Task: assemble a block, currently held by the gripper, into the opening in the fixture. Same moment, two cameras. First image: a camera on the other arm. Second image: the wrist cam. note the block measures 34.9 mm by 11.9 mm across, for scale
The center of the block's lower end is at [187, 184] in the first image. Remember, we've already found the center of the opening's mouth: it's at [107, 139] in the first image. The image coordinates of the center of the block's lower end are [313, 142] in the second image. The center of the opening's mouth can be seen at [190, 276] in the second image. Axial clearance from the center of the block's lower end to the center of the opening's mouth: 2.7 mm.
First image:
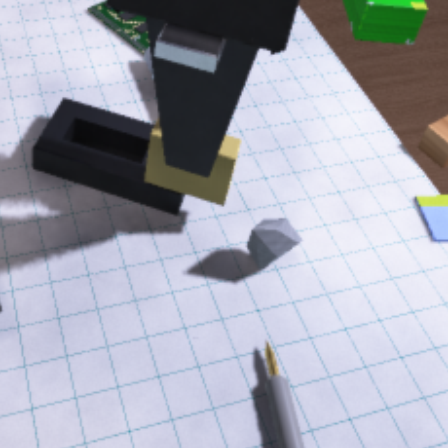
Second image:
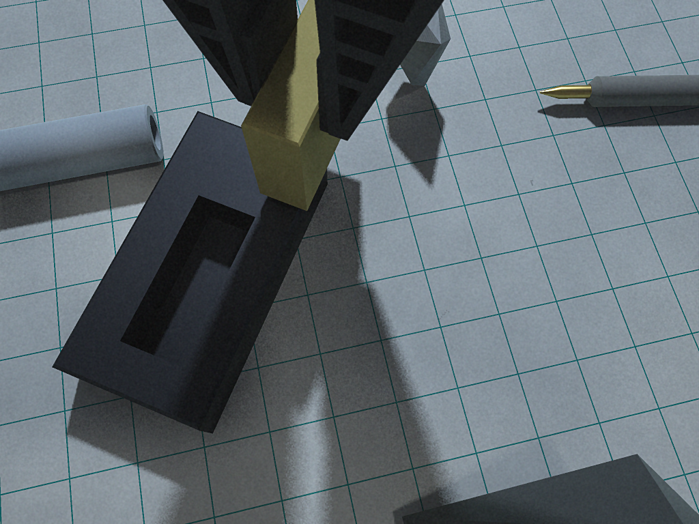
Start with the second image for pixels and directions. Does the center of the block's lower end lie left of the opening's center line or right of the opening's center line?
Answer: right
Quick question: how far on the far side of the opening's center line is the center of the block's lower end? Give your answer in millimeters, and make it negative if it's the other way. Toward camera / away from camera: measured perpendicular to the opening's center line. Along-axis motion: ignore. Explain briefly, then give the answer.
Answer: The second image: bottom at [313, 142], opening at [190, 276]
The first image: bottom at [187, 184], opening at [107, 139]
Let g be the gap along the axis, d the offset away from the second image's camera, and s the offset to the right in the second image
s ≈ 36.8 mm
In the second image it looks 8.4 mm out along the axis: 0.38 g + 0.87 d - 0.33 s = 8.4
In the first image it looks -16.2 mm out along the axis: 0.68 g + 0.3 d - 0.67 s = -16.2
Solving: g = 2.5 mm, d = 22.5 mm
=> 22.5
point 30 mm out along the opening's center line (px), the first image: [110, 92]
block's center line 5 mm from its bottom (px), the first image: [188, 176]
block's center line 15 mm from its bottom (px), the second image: [310, 106]
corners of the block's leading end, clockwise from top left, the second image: [319, 80], [359, 94], [306, 209], [263, 193]
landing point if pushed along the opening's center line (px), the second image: [313, 147]
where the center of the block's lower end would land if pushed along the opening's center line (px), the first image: [186, 188]
